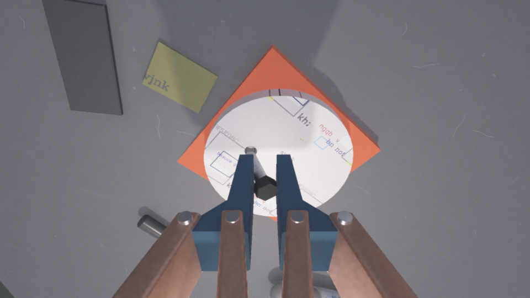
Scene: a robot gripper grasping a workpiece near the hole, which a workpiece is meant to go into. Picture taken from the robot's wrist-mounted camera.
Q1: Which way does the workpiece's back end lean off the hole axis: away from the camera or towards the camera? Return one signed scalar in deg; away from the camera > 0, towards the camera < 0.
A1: -2
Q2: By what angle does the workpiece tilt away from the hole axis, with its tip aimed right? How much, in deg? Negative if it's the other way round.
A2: -18
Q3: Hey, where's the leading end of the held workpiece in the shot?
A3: (250, 156)
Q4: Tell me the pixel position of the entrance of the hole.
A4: (250, 151)
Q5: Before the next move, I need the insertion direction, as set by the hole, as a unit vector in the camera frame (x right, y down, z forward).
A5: [0.00, -0.55, 0.84]
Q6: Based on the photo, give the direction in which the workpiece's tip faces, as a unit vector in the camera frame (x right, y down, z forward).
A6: [-0.32, -0.51, 0.80]
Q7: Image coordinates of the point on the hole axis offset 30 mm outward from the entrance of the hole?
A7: (247, 187)
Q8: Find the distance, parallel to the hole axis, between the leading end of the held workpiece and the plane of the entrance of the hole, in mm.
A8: 6.2 mm
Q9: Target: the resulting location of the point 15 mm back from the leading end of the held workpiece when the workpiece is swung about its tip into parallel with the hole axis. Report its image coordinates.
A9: (248, 174)
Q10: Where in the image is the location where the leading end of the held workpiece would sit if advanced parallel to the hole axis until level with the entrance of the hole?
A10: (250, 150)
